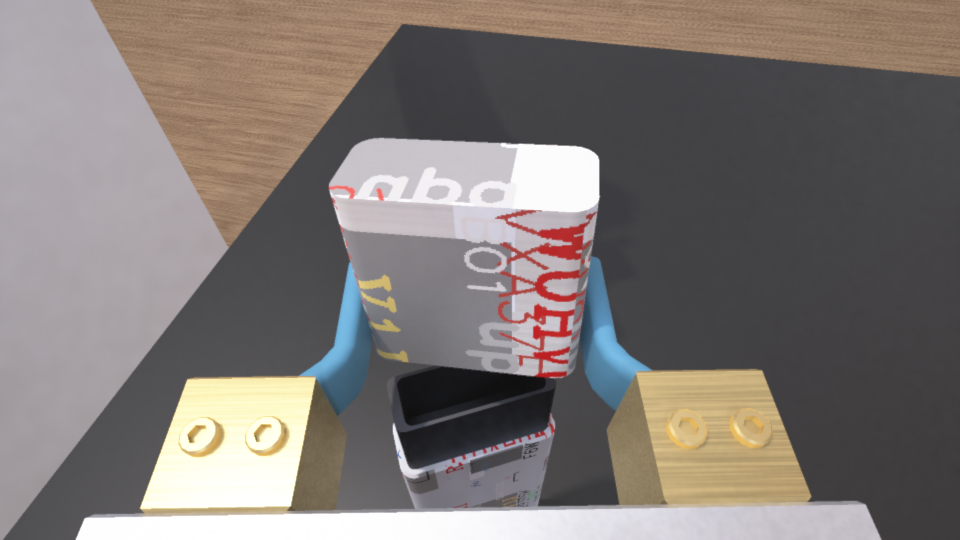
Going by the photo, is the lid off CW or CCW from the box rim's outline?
It's off 26° CW.
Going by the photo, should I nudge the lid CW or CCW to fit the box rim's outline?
Nudge it 26° CCW.
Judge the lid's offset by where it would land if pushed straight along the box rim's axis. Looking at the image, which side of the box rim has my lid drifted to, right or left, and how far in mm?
Right, 1.5 mm
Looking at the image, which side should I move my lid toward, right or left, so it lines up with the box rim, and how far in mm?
Left, 1.5 mm
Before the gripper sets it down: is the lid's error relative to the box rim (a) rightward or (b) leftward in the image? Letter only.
a
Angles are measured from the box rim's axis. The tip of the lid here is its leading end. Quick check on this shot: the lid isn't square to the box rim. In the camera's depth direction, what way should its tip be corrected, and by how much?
Away from the camera, 6°
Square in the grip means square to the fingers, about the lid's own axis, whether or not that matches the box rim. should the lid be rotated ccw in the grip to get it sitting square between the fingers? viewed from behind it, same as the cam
yes
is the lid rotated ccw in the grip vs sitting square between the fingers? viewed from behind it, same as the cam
no
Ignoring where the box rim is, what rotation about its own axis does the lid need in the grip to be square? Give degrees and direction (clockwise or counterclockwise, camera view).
10° counterclockwise
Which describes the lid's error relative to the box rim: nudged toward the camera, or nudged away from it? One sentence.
It's nudged away from the camera.
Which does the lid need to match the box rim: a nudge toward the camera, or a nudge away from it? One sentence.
It needs a nudge toward the camera.
